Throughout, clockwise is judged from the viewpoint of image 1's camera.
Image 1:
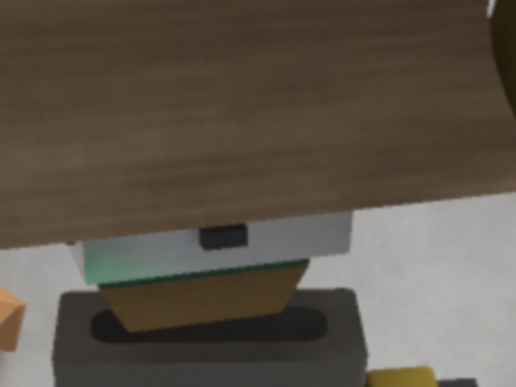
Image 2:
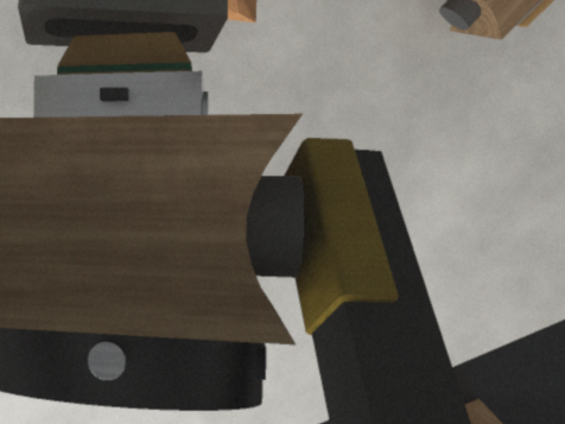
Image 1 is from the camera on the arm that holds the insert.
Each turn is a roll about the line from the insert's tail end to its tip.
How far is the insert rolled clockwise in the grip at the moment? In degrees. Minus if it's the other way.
-15

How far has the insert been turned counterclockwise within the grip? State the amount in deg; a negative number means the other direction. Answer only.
15
